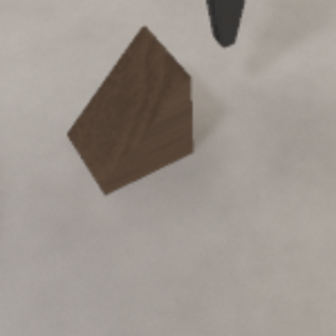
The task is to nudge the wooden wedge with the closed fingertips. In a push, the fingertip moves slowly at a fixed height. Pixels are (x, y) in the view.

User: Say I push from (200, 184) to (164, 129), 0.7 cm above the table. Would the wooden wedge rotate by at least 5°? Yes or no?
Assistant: Yes

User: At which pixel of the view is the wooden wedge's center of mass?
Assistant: (139, 114)

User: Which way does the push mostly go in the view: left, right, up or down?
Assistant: up
